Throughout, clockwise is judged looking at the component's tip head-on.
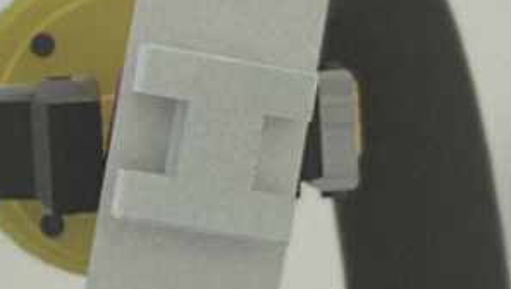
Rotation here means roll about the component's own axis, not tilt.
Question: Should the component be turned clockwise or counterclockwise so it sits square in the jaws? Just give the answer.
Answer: counterclockwise
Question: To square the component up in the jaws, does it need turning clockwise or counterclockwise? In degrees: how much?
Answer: counterclockwise, 13 deg
